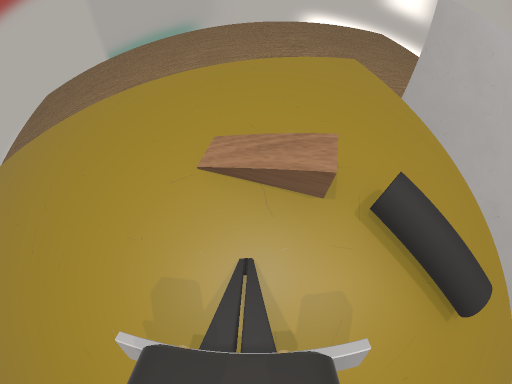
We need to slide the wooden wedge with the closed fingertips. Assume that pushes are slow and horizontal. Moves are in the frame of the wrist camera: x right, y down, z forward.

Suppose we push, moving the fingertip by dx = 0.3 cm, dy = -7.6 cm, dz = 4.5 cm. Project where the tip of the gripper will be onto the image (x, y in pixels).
(251, 161)

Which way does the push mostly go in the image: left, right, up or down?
up

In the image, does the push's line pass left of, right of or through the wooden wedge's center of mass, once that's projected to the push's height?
Left of it

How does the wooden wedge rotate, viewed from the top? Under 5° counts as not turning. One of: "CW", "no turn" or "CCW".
CW
